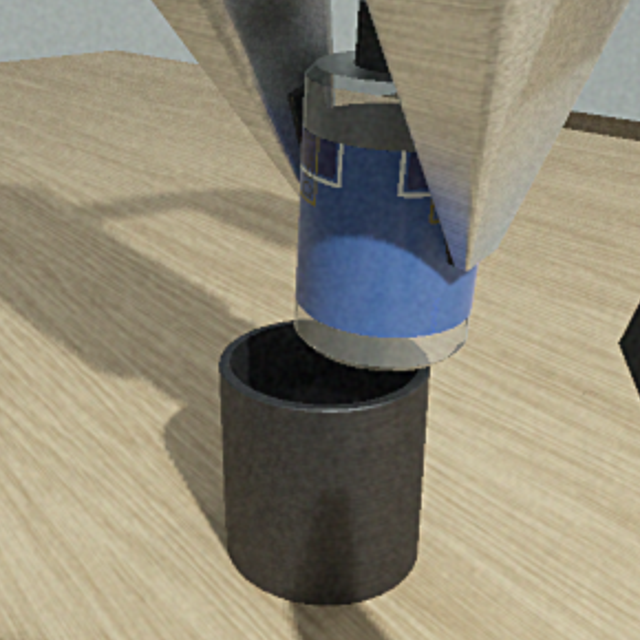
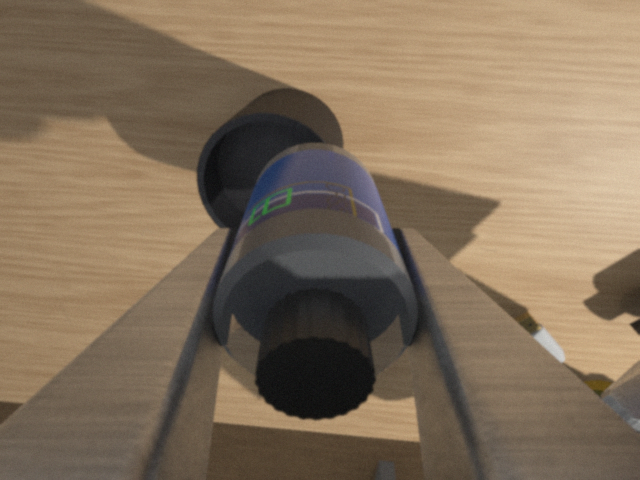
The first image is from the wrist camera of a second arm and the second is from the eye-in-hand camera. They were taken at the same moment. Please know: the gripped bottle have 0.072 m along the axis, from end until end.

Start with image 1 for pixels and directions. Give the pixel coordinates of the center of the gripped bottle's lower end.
(378, 332)

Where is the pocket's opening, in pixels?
(323, 359)

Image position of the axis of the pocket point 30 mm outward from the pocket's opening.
(324, 244)

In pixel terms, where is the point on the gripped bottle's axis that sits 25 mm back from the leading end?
(388, 229)

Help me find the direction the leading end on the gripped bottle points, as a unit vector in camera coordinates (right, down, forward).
[0.00, 0.89, 0.46]

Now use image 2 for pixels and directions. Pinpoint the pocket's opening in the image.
(268, 188)

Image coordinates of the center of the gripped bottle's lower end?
(315, 201)

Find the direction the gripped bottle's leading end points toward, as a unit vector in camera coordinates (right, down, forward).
[0.00, -0.50, 0.87]

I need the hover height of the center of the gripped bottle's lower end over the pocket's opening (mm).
13.0 mm

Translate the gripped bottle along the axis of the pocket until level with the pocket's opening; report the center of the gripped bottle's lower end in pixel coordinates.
(317, 186)

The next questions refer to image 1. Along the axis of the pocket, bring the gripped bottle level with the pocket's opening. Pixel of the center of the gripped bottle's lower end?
(376, 382)

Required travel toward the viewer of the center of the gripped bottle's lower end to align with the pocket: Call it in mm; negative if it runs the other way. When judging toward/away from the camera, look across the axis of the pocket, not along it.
-11.8

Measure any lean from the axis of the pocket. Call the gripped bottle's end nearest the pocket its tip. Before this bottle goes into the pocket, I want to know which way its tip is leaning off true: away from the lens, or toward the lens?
Away from the lens

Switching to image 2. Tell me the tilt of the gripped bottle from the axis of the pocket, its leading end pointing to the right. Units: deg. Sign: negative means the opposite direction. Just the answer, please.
-4

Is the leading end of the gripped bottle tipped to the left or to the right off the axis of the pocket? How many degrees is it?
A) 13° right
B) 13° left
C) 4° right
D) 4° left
D

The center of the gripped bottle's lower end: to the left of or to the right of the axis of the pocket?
right

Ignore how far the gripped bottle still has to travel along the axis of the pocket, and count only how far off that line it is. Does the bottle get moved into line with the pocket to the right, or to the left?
left
